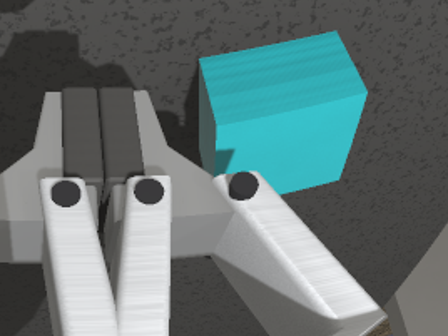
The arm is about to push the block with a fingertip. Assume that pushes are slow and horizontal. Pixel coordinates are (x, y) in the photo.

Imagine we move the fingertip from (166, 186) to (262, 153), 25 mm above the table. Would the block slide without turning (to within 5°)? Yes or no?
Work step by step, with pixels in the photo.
In the photo, it goes mostly right.
The center of mass is at (274, 124). Projected to the push's height, it's at (282, 145).
The push's line passes through the center of mass.
Pushing right, through the center of mass, slides it with almost no turn.
Answer: Yes
